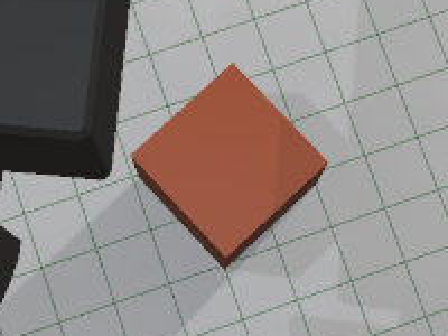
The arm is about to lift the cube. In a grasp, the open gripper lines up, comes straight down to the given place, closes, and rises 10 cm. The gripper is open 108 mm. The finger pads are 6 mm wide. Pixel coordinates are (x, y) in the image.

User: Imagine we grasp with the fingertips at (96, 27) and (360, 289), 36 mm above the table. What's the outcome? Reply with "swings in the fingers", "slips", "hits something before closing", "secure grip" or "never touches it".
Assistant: secure grip
